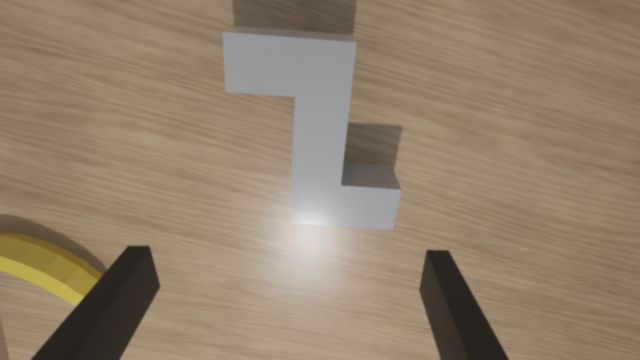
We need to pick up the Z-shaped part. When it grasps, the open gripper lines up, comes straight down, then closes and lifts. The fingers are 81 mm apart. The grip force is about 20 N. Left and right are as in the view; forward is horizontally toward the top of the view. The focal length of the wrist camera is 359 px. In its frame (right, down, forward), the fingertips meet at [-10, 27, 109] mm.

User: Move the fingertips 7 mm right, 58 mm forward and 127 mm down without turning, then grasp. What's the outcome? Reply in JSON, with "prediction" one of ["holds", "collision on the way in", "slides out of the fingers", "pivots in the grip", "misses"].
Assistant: {"prediction": "collision on the way in"}

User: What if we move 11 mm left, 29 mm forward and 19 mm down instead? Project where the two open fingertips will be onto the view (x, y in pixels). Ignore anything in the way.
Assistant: [126, 154] and [385, 157]

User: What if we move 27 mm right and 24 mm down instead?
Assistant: [257, 223] and [482, 226]

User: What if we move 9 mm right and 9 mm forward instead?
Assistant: [178, 242] and [457, 246]
